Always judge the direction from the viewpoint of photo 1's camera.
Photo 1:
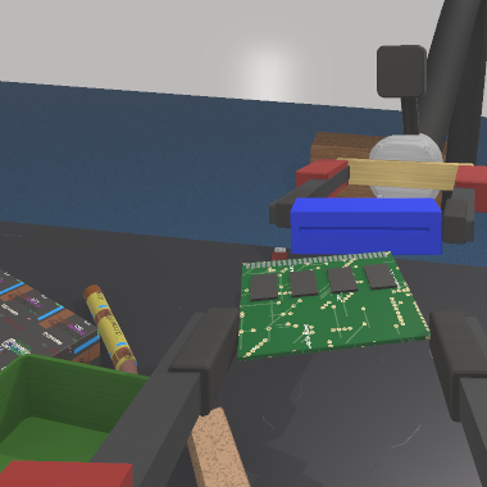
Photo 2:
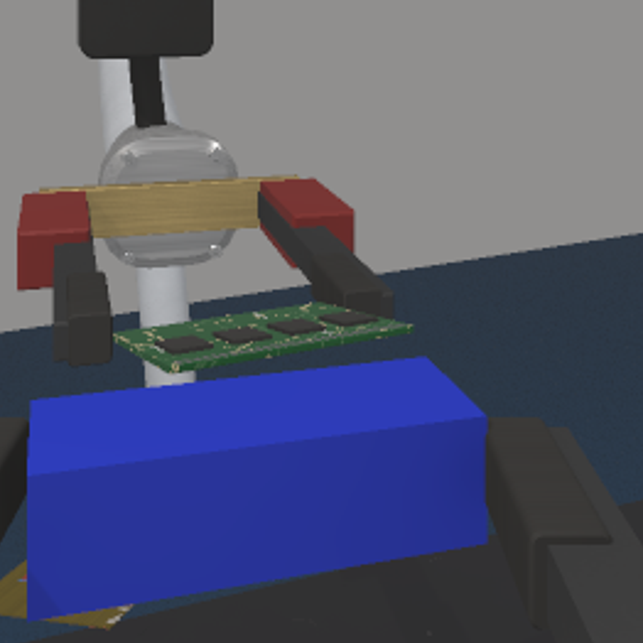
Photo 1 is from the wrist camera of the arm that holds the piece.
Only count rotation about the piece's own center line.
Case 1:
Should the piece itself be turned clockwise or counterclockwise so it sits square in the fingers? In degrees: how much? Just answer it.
counterclockwise, 1°
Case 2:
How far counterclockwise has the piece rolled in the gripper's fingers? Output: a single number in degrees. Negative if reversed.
-1
